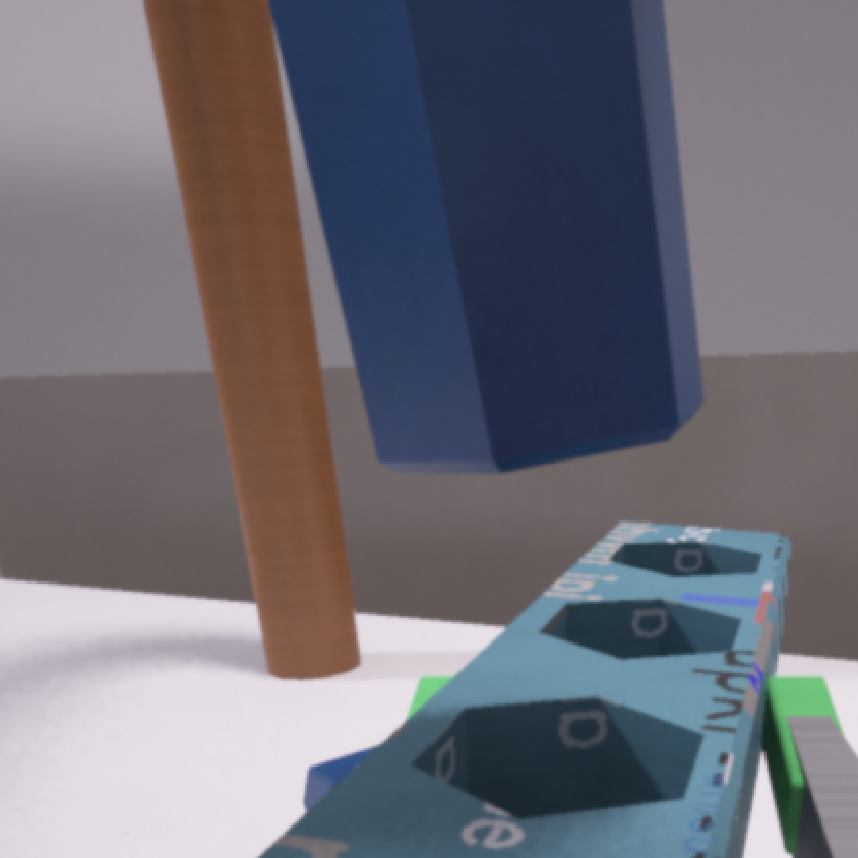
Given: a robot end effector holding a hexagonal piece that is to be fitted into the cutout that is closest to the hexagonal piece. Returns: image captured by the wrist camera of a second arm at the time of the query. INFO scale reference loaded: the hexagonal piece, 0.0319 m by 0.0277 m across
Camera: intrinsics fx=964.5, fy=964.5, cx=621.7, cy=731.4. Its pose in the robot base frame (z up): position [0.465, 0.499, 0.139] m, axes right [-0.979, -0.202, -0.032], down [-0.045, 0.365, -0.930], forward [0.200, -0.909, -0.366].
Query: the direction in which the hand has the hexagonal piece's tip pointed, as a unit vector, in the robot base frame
[-0.10, -0.07, -0.99]

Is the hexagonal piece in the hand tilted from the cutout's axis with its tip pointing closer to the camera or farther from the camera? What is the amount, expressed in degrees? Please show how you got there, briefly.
If it were straight, the hexagonal piece would be seen about 83° from end-on
It's seen about 83° from end-on
Its tail end leans 83 - 83 = 0°
Final answer: 0°

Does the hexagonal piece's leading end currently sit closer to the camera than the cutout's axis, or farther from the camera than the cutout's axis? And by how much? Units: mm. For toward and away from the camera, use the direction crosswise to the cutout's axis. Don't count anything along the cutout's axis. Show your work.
Tip at [550, 444], cutout at [564, 749]
Gap along the axis ≈ 30.9 mm
Pushed straight in, it lands at [548, 742]
Its miss has a component of 6.8 px farther from the camera
Scale that way ≈ 3.86 px/mm
Offset = 6.8 / 3.86 = 1.8 mm
Final answer: 1.8 mm farther

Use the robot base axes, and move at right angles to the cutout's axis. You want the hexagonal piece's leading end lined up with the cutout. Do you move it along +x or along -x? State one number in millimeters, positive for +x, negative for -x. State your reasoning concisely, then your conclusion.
Move right ≈ 1.7 mm, along [-0.96, -0.26, -0.07]
Move farther from the camera ≈ -1.8 mm, along [0.26, -0.97, 0.04]
x: 1.7 × -0.96 + -1.8 × 0.26 = -2.1 mm
Final answer: -2.1

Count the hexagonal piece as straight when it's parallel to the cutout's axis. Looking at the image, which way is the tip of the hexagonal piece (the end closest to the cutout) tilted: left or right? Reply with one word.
right

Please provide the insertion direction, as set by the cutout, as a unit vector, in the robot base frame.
[0.07, -0.02, -1.00]

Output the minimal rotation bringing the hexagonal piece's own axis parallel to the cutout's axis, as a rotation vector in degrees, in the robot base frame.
[3, -10, 0]

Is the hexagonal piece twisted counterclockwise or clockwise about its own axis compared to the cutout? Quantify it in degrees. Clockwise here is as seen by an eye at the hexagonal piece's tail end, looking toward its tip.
0°

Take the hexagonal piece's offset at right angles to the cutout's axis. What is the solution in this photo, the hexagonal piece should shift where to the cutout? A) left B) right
B

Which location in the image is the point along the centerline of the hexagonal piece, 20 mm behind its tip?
[510, 206]

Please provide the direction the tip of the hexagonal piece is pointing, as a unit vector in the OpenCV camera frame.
[0.14, 0.90, 0.40]
